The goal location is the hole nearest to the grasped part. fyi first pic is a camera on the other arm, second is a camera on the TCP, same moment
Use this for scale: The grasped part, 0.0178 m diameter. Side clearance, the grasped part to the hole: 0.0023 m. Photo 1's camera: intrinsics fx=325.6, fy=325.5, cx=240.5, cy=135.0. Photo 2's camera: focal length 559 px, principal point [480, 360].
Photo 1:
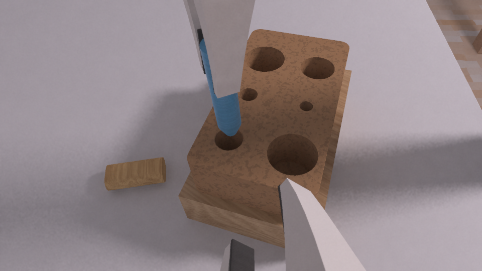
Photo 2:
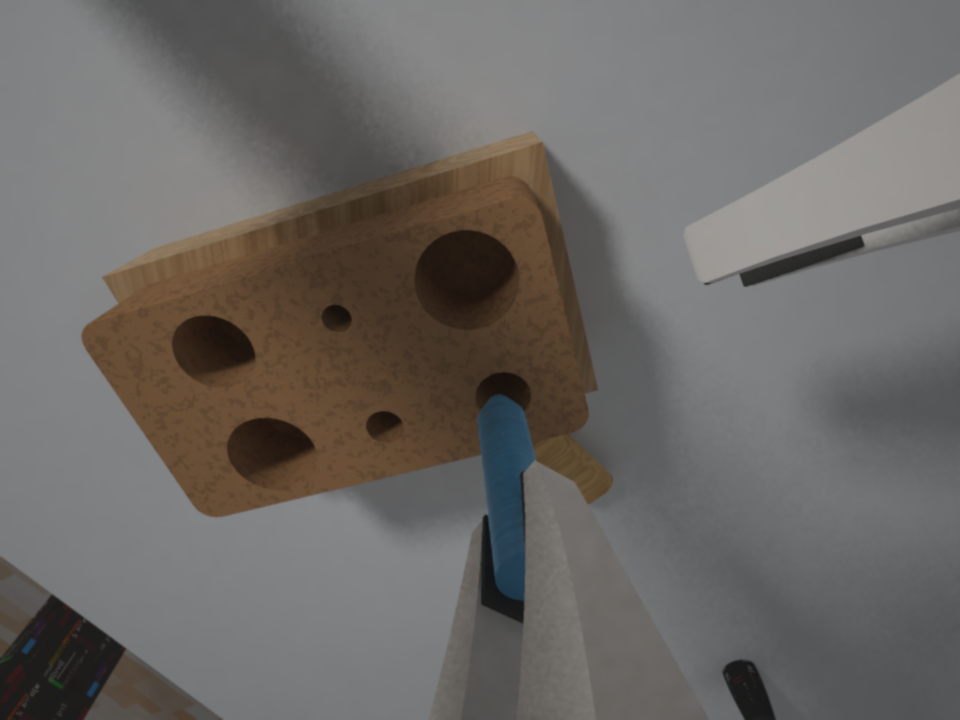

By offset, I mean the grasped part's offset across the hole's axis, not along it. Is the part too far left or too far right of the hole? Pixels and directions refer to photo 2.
left
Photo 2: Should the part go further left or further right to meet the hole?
right
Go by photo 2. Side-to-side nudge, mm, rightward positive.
2 mm
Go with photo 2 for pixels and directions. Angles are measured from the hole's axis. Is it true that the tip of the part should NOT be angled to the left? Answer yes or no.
yes
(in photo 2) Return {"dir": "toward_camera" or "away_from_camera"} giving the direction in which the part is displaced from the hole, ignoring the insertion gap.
{"dir": "toward_camera"}
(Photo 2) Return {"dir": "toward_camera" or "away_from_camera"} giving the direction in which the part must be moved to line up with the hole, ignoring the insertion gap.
{"dir": "away_from_camera"}
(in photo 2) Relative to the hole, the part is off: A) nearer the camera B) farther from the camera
A
